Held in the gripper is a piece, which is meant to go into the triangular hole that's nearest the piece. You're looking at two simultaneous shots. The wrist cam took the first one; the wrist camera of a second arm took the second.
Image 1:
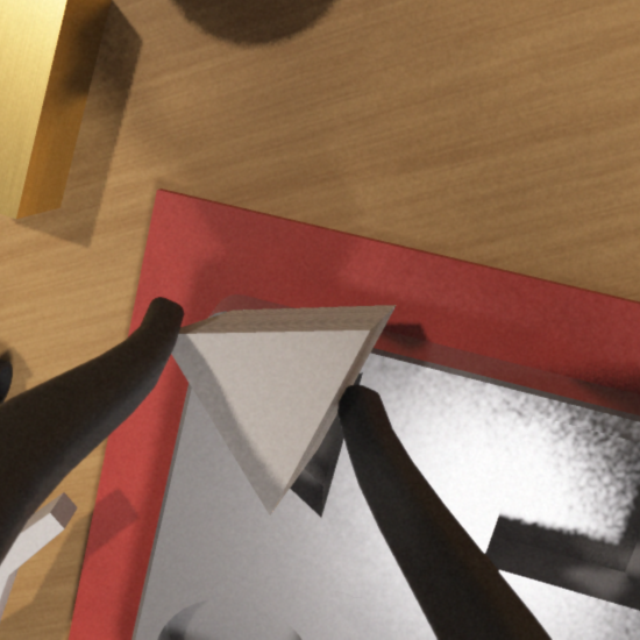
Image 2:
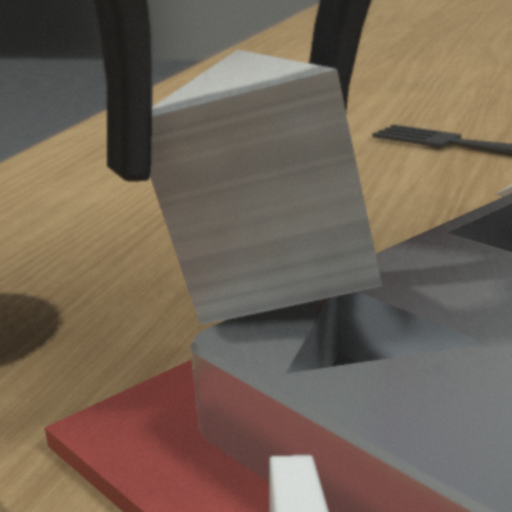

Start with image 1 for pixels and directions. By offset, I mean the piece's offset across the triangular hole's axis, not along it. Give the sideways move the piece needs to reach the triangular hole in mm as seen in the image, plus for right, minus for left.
-1.6 mm
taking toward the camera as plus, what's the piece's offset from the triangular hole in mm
+24.1 mm
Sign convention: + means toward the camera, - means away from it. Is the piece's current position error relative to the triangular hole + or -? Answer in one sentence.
The error is +.
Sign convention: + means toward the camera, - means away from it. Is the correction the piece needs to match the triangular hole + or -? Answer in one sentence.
The correction is -.
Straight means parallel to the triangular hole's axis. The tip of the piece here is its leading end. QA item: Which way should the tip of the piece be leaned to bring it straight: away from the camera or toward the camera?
The tip should be leaned 5.7° toward the camera.
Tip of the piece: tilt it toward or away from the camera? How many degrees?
Toward, 5.7°
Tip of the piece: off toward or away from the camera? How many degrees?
Away, 5.7°
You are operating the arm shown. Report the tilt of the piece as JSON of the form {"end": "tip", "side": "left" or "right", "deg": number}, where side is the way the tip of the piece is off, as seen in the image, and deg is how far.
{"end": "tip", "side": "right", "deg": 10.2}
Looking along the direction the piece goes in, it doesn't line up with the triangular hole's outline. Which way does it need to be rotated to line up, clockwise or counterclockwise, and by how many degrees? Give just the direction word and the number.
counterclockwise 12.2
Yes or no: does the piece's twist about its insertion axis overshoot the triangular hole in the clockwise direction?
Yes
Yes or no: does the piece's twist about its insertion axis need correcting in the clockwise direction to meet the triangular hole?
No
